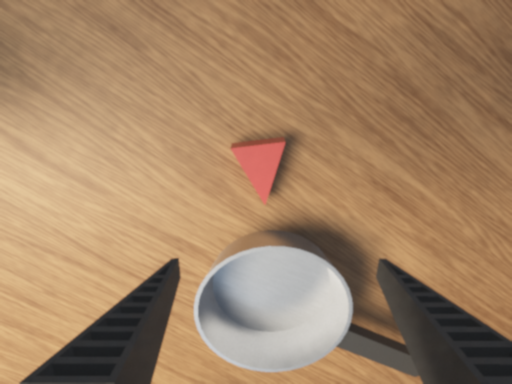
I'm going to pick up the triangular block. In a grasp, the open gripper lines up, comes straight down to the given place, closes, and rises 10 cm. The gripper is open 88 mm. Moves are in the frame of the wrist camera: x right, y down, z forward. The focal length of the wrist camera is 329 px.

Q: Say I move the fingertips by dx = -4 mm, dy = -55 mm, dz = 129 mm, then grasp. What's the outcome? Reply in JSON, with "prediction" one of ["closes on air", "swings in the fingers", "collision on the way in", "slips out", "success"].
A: {"prediction": "success"}
